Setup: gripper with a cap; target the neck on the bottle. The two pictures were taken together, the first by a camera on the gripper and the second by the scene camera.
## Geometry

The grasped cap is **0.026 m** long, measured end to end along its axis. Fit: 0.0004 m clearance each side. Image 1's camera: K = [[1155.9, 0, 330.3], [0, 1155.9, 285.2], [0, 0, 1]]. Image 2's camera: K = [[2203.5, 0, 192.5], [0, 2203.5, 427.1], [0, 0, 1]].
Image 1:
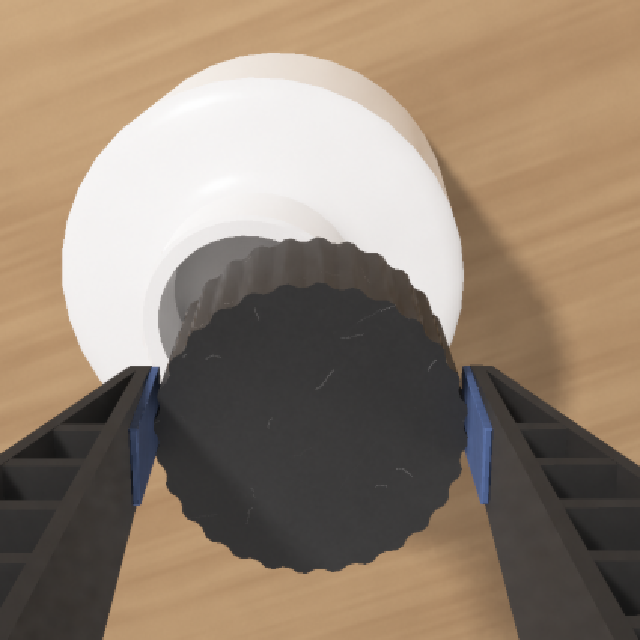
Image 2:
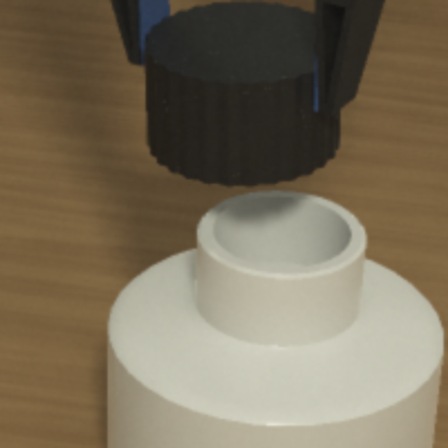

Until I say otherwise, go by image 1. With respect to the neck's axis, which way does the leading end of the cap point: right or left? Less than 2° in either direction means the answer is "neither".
Left
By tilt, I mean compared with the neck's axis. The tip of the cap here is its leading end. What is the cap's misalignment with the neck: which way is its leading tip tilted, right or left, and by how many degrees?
Left, 3 degrees
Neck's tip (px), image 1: (248, 324)
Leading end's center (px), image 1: (311, 370)
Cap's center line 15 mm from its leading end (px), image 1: (311, 405)
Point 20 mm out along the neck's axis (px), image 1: (236, 363)
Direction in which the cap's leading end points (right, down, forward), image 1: [-0.02, -0.29, 0.96]
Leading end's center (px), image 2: (243, 141)
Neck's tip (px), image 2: (281, 231)
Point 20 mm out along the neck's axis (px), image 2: (286, 156)
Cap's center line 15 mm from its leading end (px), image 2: (243, 82)
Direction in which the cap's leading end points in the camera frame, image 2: [0.01, 0.82, 0.57]
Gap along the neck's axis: 19.7 mm
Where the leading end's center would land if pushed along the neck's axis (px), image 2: (240, 213)
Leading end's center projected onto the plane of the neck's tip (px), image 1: (316, 331)
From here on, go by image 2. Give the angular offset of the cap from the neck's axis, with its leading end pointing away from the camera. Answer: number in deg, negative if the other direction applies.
-1
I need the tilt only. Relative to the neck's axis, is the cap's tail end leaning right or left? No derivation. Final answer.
Left
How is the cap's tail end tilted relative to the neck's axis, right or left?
Left
